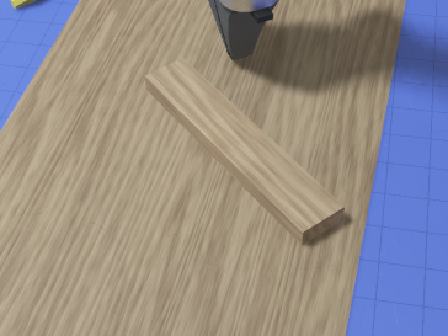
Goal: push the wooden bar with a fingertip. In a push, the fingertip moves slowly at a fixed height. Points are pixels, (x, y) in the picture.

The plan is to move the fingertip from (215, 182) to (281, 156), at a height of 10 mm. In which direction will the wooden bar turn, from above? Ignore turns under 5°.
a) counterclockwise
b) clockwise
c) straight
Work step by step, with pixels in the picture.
In the picture, it goes mostly right.
The center of mass is at (237, 143).
The push's line passes below the center of mass.
Pushing right, below the center of mass, turns it counterclockwise.
Answer: a
